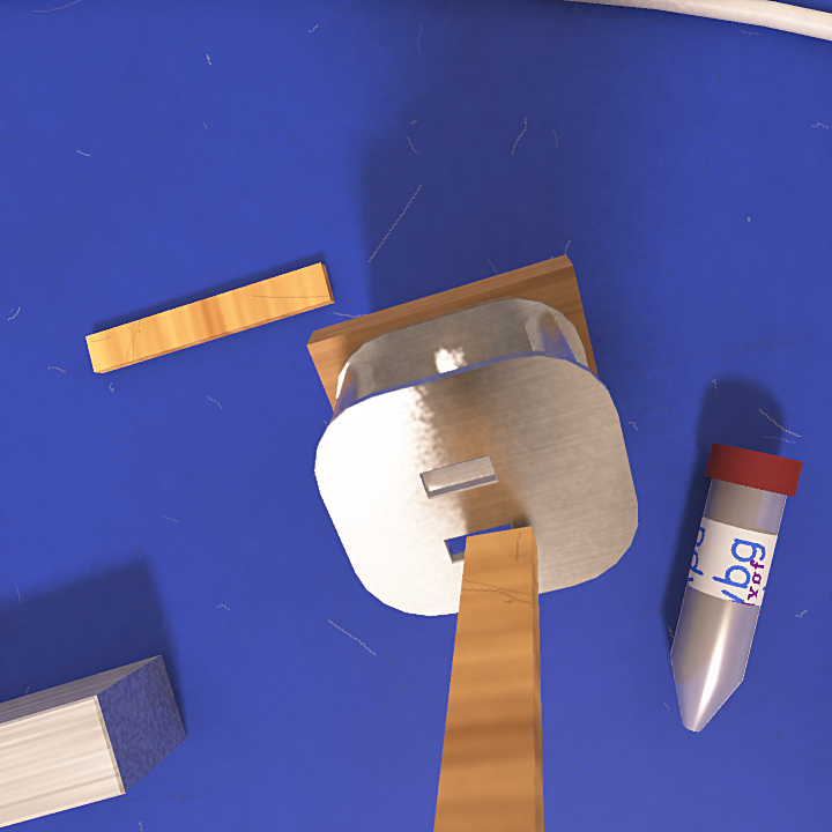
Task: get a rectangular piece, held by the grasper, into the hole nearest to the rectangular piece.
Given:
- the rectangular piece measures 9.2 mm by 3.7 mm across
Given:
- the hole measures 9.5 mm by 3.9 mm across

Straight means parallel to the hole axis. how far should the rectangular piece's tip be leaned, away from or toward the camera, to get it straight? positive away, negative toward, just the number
+2°
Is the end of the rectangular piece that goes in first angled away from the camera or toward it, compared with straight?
toward
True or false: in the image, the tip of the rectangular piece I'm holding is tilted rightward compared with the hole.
True
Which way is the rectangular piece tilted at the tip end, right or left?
Right
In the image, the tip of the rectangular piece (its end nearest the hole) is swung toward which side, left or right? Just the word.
right
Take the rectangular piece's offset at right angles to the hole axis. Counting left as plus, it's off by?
-2.9 mm
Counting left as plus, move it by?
2.9 mm
